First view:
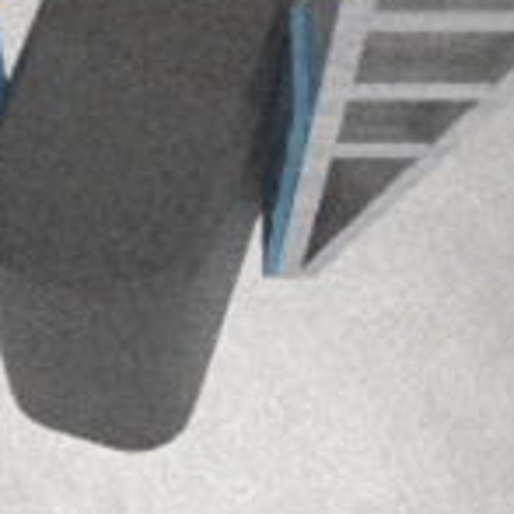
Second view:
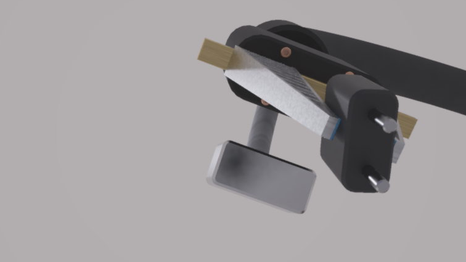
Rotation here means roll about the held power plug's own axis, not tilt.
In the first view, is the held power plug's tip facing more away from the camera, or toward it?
away
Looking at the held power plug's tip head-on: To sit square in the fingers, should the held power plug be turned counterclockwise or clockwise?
clockwise
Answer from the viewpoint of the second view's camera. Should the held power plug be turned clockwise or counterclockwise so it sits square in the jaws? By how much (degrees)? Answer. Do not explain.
clockwise, 18.1 degrees
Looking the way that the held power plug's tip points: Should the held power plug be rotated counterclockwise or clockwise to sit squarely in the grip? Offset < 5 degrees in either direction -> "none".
counterclockwise
